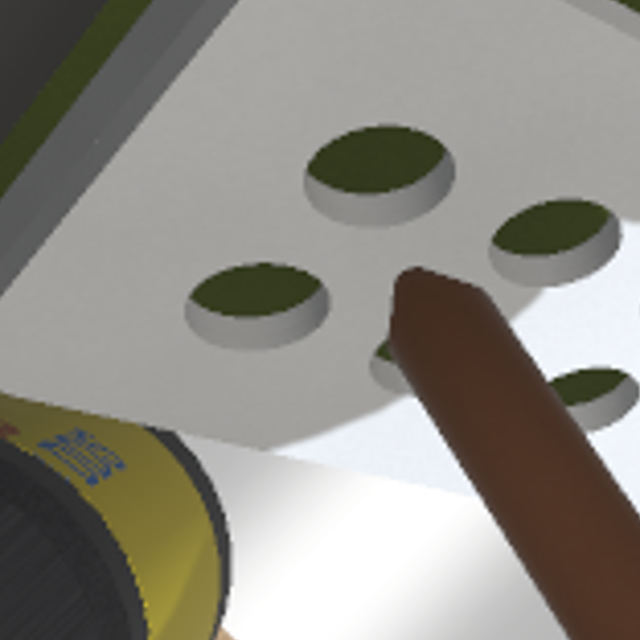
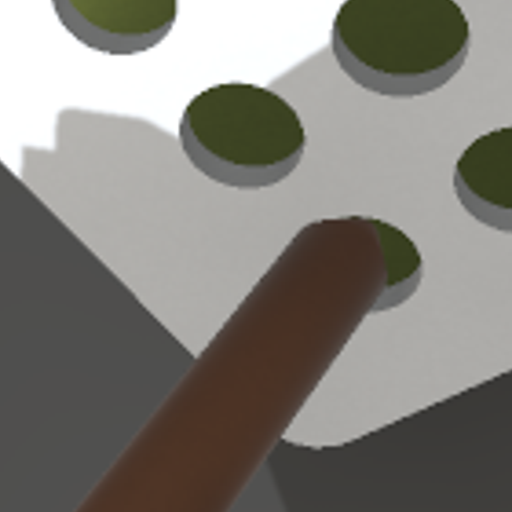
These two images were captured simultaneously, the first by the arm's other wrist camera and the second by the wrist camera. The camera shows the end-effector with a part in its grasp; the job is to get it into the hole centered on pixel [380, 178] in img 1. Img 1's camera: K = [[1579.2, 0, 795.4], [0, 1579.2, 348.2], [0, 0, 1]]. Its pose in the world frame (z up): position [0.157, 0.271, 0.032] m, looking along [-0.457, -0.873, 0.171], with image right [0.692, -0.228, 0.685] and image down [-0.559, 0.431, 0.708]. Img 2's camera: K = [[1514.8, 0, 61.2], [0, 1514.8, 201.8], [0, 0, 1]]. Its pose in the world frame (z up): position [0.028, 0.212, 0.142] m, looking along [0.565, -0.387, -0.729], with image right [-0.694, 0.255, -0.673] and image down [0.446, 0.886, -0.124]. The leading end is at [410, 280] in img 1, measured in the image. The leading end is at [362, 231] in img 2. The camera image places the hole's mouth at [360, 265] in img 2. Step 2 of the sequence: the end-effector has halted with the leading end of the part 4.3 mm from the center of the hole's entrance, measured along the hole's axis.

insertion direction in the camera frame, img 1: [-0.28, -0.79, 0.54]
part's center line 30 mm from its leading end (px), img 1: [605, 576]
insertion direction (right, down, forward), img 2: [0.26, -0.58, 0.77]
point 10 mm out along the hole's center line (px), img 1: [400, 282]
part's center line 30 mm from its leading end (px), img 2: [199, 448]
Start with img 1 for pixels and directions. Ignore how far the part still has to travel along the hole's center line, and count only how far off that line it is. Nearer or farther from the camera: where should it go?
nearer
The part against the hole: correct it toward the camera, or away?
toward the camera
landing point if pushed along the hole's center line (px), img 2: [367, 202]
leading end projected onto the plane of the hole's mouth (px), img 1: [402, 237]
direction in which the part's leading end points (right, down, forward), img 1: [-0.55, -0.69, 0.47]
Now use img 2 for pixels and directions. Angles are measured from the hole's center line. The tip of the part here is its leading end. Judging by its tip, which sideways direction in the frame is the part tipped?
Right
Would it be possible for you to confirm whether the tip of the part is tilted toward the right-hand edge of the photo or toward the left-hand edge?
It is tilted toward the right-hand edge.
